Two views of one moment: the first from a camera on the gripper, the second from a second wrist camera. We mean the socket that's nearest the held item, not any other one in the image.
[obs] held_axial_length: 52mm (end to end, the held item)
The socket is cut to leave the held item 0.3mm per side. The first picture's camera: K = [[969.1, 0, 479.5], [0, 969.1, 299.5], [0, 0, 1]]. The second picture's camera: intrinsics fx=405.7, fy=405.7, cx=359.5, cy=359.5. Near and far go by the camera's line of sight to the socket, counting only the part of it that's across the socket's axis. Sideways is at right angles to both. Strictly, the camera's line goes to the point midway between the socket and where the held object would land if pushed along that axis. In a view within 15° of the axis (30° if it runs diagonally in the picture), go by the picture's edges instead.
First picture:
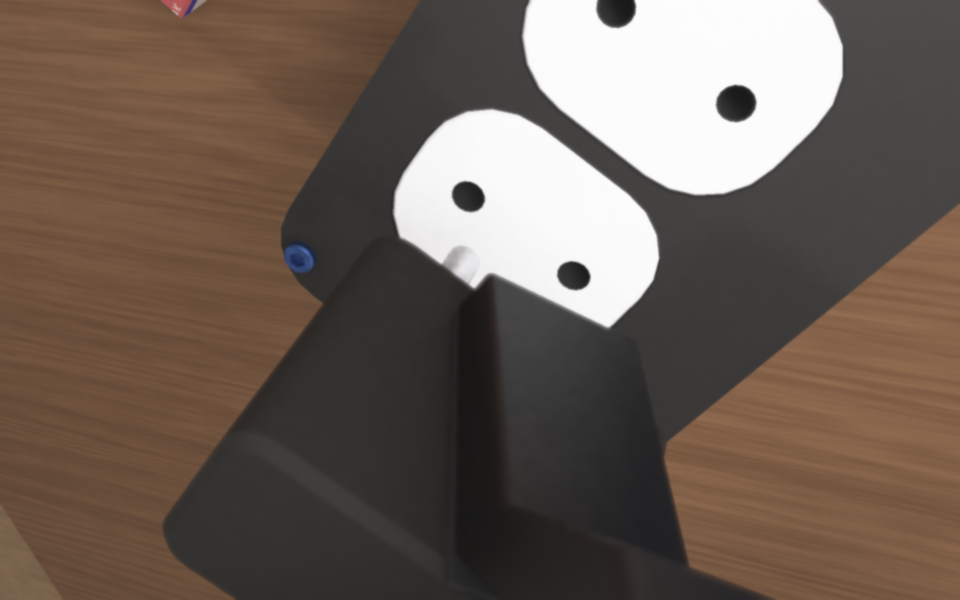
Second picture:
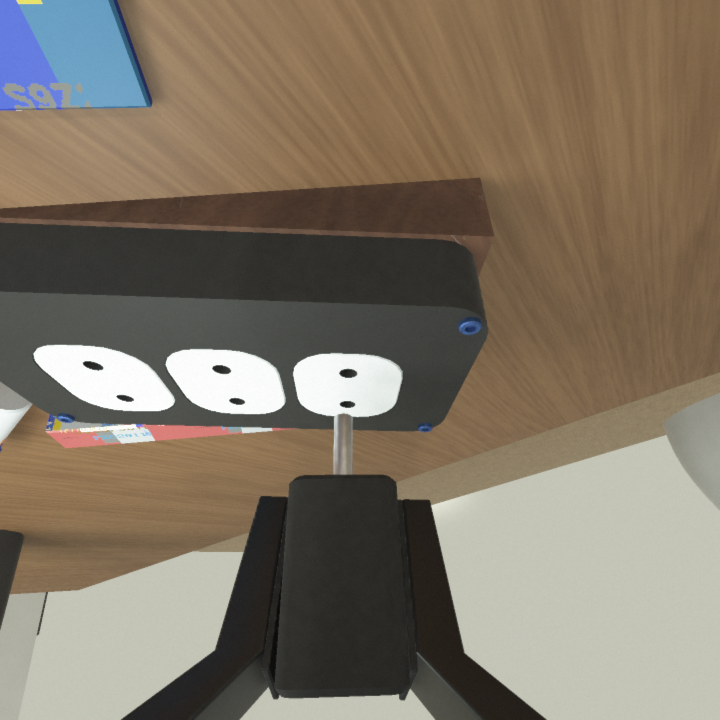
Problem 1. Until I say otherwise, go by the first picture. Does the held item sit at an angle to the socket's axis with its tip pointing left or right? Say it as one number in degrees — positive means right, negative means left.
0.3

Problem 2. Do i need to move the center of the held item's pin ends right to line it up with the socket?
No

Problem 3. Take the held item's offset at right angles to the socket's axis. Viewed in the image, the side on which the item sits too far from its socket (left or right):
Right

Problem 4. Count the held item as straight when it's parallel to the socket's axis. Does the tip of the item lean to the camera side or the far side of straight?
It leans to the camera side, by 1.8°.

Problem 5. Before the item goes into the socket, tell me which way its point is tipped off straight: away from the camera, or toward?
Toward

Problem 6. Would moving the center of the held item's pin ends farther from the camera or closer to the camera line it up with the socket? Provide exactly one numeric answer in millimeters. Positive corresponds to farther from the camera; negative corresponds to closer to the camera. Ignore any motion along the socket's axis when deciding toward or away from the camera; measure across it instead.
0.0
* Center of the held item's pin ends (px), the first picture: (523, 300)
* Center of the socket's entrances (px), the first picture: (521, 236)
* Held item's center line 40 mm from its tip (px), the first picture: (421, 522)
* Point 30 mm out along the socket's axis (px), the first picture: (461, 356)
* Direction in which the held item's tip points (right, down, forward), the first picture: [0.29, -0.55, 0.79]
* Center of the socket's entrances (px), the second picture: (347, 390)
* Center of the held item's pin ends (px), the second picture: (343, 430)
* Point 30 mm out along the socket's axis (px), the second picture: (344, 495)
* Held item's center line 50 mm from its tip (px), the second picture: (342, 667)
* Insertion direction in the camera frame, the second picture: [0.01, -0.84, 0.54]
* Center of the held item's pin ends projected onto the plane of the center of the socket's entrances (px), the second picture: (344, 383)
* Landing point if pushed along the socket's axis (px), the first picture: (546, 248)

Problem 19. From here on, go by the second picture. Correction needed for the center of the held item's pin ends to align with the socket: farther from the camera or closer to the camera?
Farther

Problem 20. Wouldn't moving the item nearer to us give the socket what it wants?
No
